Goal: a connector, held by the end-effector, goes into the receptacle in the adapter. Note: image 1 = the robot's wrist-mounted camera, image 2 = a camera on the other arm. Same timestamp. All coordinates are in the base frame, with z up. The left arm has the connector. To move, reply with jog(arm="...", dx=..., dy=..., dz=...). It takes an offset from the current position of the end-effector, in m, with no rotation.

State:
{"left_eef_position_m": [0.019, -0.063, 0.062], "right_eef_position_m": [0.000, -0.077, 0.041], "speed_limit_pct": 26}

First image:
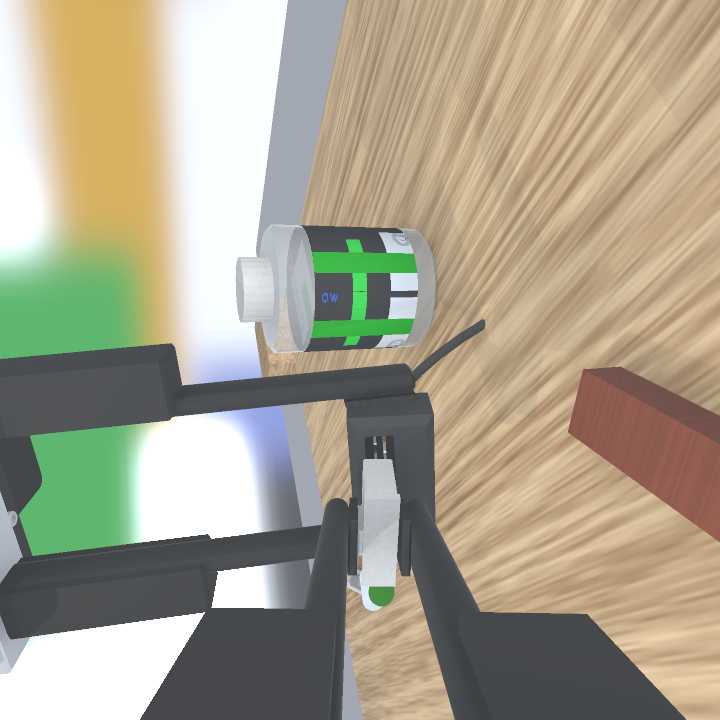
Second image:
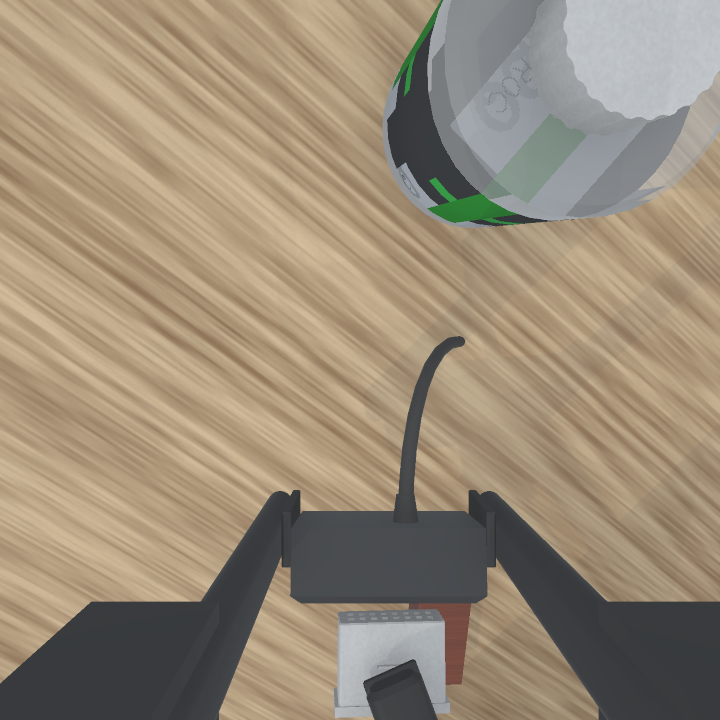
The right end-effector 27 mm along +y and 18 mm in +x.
jog(arm="right", dx=0.018, dy=0.027, dz=0.000)
